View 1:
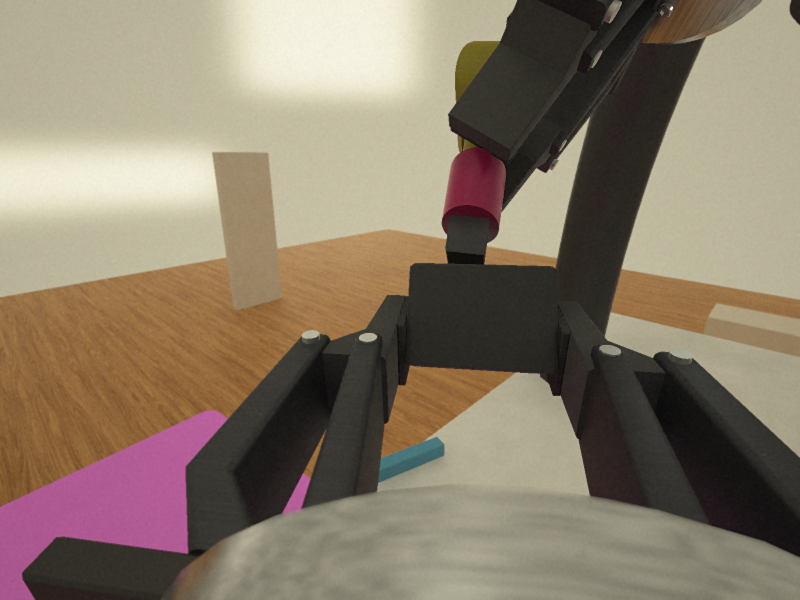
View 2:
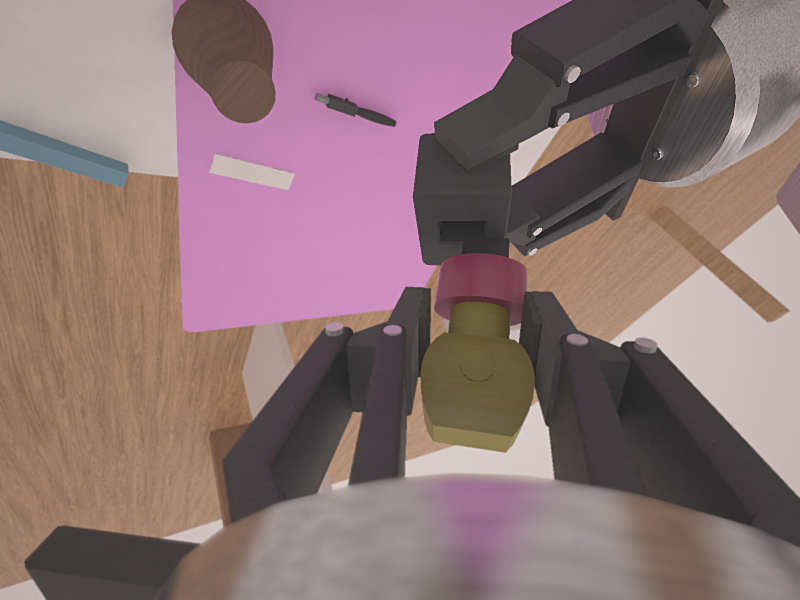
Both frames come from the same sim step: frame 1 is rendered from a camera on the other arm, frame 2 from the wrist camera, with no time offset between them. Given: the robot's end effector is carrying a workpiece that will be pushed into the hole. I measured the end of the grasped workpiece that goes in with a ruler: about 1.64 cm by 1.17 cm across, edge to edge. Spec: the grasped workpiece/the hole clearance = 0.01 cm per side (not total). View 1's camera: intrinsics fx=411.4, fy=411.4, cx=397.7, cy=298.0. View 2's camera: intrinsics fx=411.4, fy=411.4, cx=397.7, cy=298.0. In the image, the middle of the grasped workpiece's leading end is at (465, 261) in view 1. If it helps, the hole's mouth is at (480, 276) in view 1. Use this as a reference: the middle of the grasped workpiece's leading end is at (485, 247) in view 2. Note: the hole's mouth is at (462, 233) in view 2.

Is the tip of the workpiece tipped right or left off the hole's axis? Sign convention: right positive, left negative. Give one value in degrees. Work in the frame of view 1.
-6
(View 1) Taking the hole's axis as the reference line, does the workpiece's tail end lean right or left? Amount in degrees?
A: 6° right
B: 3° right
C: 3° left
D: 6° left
A
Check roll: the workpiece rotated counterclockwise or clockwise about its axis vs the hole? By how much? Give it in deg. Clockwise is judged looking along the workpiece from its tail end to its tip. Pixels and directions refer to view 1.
clockwise, 2°
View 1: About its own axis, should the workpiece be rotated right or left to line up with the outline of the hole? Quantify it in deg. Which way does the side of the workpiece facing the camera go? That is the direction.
right, 2°
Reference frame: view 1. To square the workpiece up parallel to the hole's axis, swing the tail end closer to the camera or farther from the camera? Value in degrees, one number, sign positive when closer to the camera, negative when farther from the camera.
+4
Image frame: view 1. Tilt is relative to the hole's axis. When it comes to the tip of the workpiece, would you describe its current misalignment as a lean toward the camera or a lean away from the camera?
Toward
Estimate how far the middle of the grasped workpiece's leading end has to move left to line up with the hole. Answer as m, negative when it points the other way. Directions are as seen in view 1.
-0.0050
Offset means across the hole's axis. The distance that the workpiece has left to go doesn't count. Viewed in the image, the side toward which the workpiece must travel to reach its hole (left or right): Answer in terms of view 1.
Right
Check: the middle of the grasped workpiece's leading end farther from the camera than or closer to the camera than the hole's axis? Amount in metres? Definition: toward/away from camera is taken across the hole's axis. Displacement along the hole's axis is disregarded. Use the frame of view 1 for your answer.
closer, 0.0086 m
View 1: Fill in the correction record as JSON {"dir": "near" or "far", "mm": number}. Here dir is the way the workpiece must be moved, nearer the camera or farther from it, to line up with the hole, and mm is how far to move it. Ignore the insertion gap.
{"dir": "far", "mm": 8.6}
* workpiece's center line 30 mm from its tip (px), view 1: (477, 175)
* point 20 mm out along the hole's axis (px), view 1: (482, 218)
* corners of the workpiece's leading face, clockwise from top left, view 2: (464, 235), (508, 238), (504, 258), (463, 255)
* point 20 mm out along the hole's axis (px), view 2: (460, 278)
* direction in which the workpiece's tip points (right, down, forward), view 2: [0.18, -0.80, 0.57]
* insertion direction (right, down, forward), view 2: [0.10, -0.86, 0.50]
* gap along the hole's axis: 0.0025 m
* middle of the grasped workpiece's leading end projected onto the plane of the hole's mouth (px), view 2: (485, 241)
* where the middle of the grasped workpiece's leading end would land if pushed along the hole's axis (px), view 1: (464, 269)
